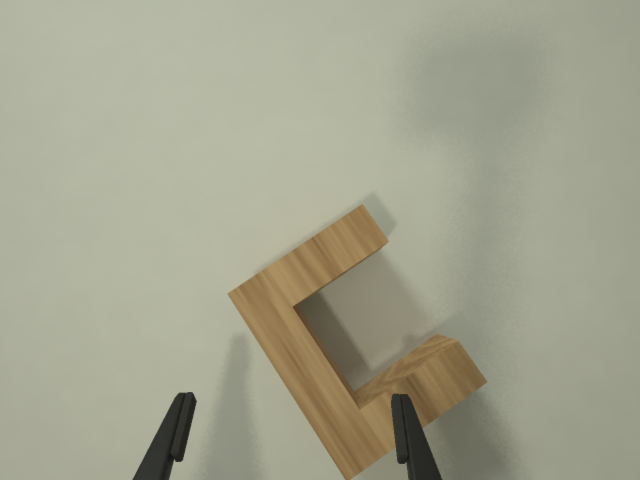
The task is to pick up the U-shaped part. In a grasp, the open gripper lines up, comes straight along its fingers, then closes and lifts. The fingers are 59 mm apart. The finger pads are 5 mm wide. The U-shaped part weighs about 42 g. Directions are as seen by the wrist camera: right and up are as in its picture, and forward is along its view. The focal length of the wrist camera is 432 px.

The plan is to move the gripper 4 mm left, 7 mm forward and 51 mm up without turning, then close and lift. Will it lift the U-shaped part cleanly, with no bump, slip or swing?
No.
